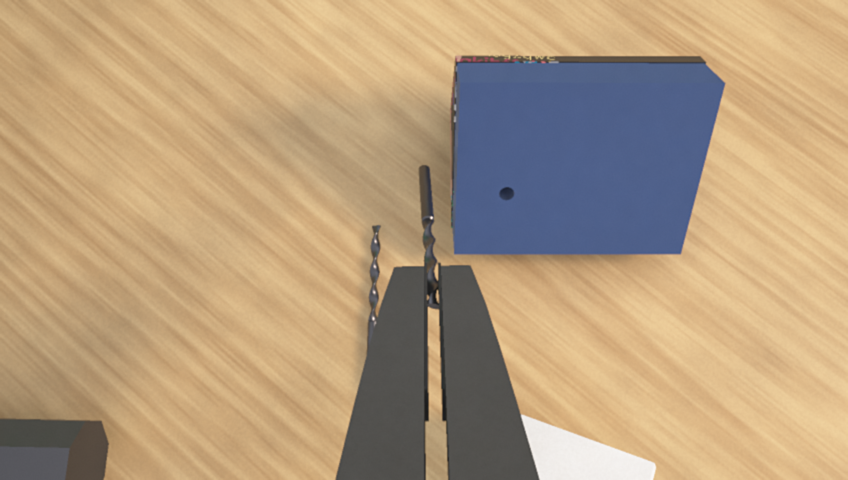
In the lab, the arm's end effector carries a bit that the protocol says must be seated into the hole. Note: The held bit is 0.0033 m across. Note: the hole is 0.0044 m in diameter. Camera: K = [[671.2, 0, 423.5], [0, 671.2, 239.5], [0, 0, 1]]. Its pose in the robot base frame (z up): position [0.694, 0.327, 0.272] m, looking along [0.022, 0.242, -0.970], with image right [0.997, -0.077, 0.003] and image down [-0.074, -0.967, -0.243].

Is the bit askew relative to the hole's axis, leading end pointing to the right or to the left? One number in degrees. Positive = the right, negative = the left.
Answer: -1

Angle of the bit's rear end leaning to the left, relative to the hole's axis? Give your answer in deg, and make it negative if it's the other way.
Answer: -1

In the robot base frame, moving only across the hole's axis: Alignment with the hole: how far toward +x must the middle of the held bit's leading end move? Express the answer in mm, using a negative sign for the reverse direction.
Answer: 24

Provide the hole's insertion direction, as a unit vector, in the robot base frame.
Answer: [0.06, 0.74, -0.67]

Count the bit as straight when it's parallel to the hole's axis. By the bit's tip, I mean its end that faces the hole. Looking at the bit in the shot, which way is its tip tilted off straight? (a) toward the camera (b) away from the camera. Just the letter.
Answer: a

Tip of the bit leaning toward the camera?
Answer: Yes

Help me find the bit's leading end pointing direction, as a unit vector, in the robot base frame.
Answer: [0.03, 0.78, -0.62]

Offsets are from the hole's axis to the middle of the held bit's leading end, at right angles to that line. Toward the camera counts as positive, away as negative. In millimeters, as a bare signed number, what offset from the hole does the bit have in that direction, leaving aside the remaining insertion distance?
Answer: 12

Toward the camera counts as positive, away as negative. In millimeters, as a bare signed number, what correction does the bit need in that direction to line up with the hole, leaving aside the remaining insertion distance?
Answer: -12
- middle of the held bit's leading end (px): [424, 169]
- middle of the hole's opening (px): [506, 193]
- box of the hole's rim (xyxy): [499, 187, 514, 200]
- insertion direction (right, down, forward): [0.00, -0.55, 0.83]
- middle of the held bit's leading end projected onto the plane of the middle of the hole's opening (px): [424, 166]
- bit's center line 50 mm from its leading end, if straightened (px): [424, 274]
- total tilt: 4 deg
